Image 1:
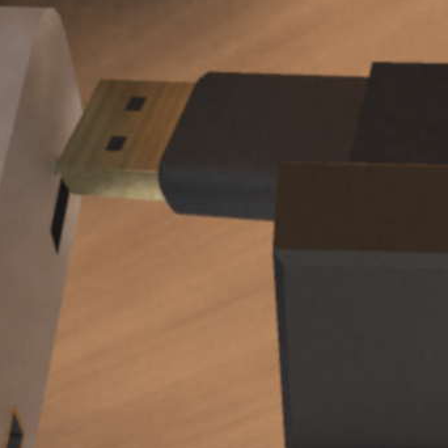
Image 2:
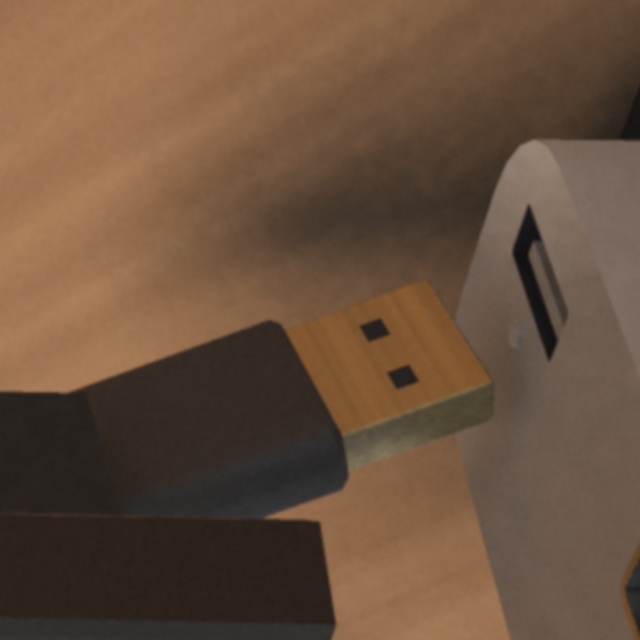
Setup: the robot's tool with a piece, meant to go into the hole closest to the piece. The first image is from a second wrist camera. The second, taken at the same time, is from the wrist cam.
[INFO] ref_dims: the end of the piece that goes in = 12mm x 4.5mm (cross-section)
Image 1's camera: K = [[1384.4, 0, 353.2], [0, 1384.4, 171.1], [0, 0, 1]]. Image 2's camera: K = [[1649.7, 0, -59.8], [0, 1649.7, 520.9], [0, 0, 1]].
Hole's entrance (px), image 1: (63, 195)
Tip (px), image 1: (85, 135)
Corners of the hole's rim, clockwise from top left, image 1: (69, 136), (75, 163), (57, 257), (49, 230)
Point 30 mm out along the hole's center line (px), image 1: (347, 205)
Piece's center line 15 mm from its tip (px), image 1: (217, 142)
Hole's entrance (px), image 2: (538, 281)
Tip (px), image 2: (460, 347)
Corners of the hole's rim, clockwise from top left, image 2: (528, 201), (569, 314), (549, 364), (511, 251)
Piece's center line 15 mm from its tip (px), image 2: (274, 413)
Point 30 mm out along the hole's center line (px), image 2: (123, 276)
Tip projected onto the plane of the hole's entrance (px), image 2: (503, 347)
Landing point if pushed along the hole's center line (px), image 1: (53, 134)

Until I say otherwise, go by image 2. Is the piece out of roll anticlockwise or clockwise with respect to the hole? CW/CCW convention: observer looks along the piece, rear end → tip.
Clockwise

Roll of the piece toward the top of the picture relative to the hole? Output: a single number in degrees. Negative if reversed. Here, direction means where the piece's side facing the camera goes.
-1.8

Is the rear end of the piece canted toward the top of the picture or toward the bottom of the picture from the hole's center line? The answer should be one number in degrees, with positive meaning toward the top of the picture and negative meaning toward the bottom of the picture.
-20.5

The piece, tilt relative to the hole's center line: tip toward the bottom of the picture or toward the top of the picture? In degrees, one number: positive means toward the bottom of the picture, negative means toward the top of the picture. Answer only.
-20.5

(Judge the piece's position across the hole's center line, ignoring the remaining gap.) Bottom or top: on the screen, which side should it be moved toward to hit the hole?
top

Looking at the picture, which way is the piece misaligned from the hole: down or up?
Down

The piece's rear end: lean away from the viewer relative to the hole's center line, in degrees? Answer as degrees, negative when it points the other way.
0.4

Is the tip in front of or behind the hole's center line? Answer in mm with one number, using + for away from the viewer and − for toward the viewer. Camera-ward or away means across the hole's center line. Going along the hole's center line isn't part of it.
7

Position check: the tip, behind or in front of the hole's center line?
Behind

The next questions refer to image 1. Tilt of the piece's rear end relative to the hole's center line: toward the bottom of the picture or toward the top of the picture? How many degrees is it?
1.5° down

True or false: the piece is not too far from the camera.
True

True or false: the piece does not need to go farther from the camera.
False
